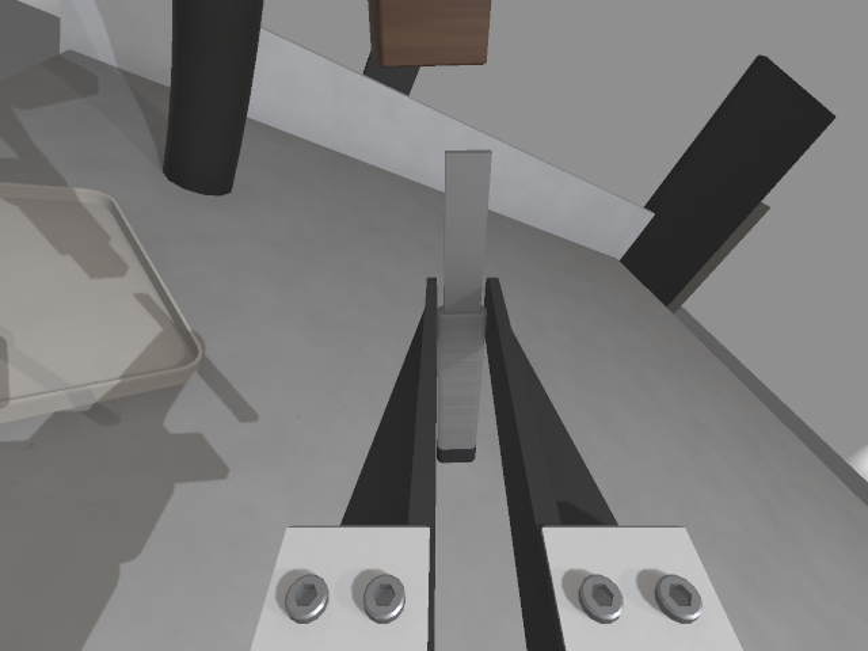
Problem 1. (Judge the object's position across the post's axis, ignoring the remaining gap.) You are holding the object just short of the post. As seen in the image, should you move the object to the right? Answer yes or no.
Yes
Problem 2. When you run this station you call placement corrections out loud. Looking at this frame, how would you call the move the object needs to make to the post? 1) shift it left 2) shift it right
2
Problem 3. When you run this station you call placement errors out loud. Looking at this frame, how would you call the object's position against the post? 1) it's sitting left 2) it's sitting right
1
